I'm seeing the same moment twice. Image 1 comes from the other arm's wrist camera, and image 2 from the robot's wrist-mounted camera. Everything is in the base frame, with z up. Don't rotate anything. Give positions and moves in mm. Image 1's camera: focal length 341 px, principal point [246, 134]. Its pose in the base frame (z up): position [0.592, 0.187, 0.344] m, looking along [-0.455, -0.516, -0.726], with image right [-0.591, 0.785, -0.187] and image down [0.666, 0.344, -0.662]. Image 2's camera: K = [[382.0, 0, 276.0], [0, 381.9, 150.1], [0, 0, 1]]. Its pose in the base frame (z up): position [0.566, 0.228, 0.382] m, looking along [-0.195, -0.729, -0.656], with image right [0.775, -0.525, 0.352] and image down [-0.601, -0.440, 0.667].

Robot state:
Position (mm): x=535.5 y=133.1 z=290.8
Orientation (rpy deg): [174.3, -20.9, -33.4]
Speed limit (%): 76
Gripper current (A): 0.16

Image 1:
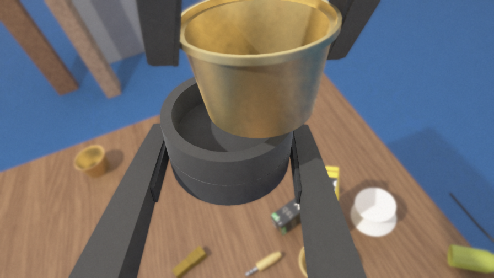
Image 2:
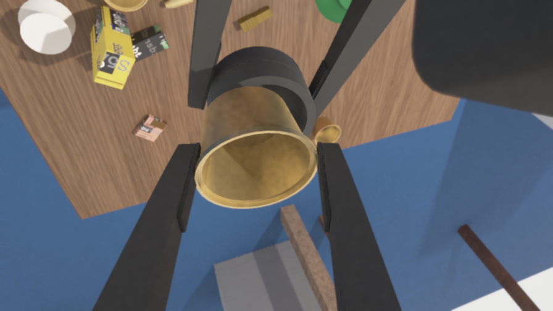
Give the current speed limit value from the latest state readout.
76%
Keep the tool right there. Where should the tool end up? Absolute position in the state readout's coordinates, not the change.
x=535.5 y=133.1 z=290.8
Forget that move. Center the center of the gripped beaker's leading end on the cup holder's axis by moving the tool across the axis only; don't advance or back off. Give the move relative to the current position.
x=0.6 y=-12.7 z=1.8
